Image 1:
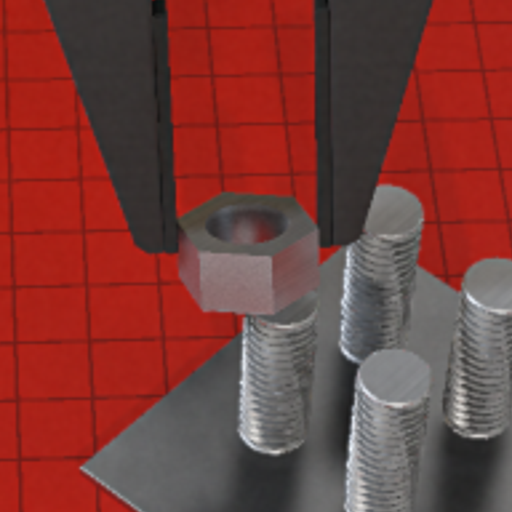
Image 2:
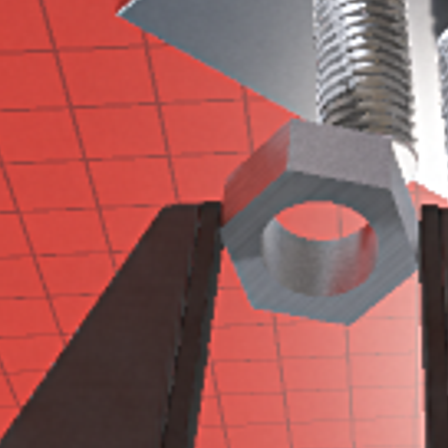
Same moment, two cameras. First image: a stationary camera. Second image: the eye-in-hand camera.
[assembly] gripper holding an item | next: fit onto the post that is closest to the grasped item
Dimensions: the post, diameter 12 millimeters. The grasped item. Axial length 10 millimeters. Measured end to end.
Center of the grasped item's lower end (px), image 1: (248, 282)
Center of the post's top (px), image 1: (283, 298)
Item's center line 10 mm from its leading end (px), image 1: (247, 224)
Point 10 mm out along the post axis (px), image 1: (286, 254)
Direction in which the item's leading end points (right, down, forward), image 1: [0.02, 0.79, 0.61]
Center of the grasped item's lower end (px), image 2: (322, 194)
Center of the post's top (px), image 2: (369, 168)
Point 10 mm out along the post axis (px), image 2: (373, 241)
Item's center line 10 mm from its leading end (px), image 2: (319, 249)
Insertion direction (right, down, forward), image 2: [-0.05, -0.77, 0.64]
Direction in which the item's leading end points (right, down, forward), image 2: [0.01, -0.52, 0.85]
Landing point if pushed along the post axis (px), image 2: (321, 169)
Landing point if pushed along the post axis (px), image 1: (247, 298)

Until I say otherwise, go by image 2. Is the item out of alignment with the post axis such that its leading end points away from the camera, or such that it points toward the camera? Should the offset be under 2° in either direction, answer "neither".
Away

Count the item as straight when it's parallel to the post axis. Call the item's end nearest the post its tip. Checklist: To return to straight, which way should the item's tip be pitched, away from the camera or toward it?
The tip should be pitched 19° toward the camera.

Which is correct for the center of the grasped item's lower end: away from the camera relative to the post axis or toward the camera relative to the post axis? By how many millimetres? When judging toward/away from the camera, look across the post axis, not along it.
0 mm

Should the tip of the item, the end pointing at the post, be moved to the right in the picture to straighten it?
No

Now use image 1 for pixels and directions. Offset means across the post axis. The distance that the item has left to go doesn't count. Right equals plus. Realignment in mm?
6 mm
